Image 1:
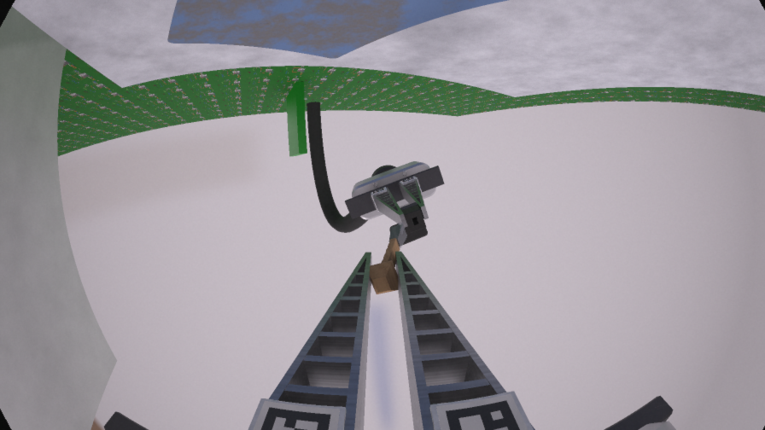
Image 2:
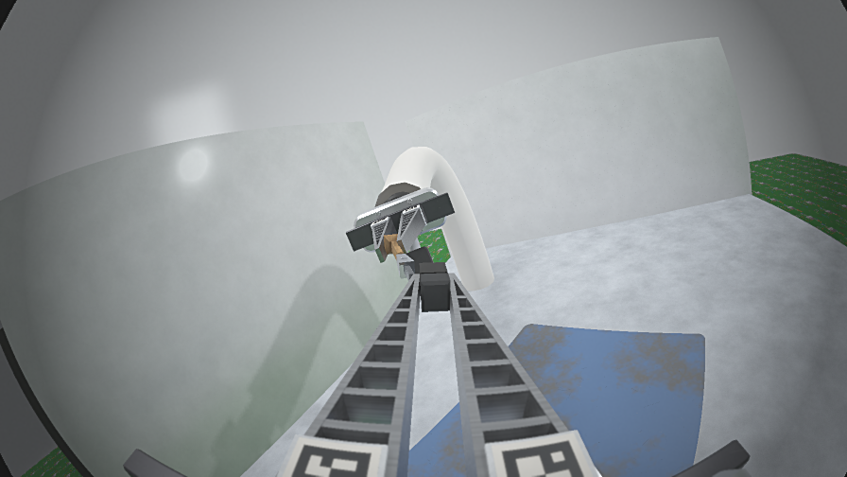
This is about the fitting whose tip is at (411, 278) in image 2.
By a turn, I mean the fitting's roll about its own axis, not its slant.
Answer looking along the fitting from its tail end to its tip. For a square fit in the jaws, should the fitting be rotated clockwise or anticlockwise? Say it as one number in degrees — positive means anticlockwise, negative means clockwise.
-19
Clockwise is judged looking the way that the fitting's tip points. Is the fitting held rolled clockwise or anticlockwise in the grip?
anticlockwise
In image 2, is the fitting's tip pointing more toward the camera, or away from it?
toward
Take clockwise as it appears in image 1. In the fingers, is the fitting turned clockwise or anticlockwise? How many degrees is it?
anticlockwise, 19 deg
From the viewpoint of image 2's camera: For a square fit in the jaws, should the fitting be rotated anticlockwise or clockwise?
anticlockwise
